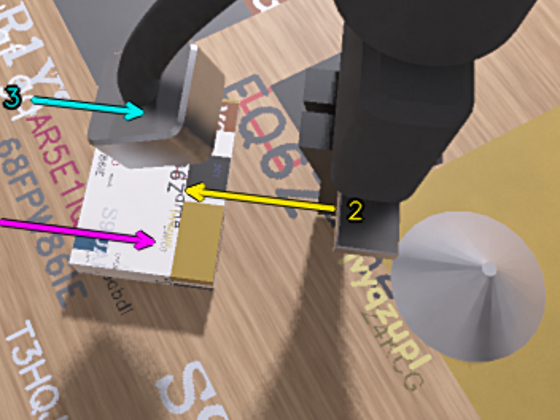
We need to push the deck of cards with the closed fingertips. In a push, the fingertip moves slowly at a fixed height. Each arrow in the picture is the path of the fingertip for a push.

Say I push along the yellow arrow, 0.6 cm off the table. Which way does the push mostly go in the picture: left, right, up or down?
left

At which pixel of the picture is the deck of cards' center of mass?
(160, 184)

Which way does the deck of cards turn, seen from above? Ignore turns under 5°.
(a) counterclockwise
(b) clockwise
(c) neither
c
